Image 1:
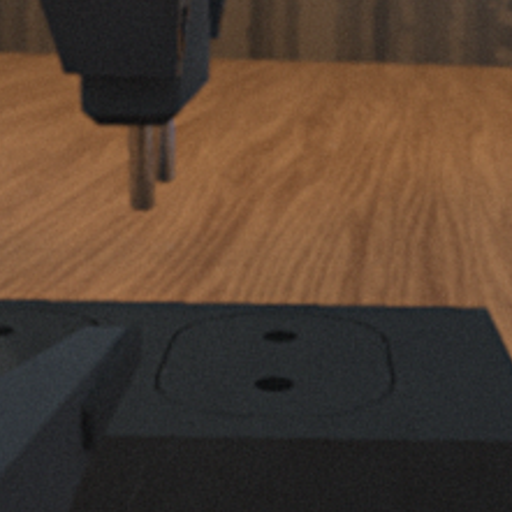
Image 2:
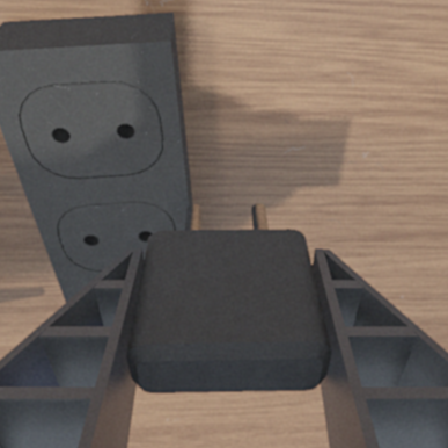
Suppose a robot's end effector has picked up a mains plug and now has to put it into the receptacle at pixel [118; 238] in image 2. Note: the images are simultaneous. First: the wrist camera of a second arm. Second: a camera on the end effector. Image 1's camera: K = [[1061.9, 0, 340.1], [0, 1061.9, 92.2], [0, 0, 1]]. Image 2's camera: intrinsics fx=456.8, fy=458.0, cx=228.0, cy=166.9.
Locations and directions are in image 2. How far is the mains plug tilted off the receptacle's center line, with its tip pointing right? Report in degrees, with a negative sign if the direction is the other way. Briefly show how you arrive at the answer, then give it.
Tip at [226, 208]
50 mm back along its center line: [229, 364]
If it were straight, that would be at [242, 366]
The difference has a component of 12.9 px left
At about 4.79 px/mm, that's 12.9 / 4.79 = 2.7 mm
Its tail end leans asin(2.7 / 50) = 3° that way, so its tip points right
=> 3
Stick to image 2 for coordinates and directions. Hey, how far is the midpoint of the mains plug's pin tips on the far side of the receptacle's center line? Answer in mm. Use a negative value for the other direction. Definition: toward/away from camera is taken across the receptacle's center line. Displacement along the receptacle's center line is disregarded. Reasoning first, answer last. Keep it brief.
Image 2: tip at [226, 208], receptacle at [118, 238]
Image 1: tip at [153, 193], receptacle at [277, 358]
Let g be the gap along the axis, d the offset away from image 2's camera, and s the offset to the right in image 2
s ≈ 33.7 mm
In image 2 it looks -12.9 mm out along the axis: 0.7 g + 0.7 d - 0.1 s = -12.9
In image 1 it looks 28.1 mm out along the axis: 0.94 g - 0.07 d + 0.34 s = 28.1
Solving: g = 15.5 mm, d = -29.1 mm
=> -29.1
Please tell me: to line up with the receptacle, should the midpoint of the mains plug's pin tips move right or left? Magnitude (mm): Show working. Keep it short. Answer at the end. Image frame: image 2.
Tip at [226, 208], receptacle at [118, 238]
Gap along the axis ≈ 15.6 mm
Pushed straight in, it lands at [223, 176]
Its miss has a component of 100.7 px right
Scale that way ≈ 2.99 px/mm
Offset = 100.7 / 2.99 = 33.7 mm
=> left, 33.7 mm
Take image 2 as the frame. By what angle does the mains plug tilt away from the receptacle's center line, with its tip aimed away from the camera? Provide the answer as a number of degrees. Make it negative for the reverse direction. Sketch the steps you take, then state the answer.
If it were straight, the mains plug would be seen about 41° from end-on
It's seen about 40° from end-on
Its tail end leans 41 - 40 = 1° toward the camera, so its tip points away from the camera
=> 1
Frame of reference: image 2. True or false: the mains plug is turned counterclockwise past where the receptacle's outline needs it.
False
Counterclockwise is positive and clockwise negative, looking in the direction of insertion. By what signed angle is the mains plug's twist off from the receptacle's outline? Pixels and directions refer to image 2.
-2°
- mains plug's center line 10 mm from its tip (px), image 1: [152, 138]
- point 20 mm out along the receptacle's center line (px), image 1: [280, 221]
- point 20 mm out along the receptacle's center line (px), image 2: [110, 283]
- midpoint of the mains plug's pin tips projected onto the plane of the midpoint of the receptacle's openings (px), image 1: [153, 280]
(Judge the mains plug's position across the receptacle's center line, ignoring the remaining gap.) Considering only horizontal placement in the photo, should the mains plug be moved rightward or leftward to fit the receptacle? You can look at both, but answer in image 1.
It should be moved rightward.
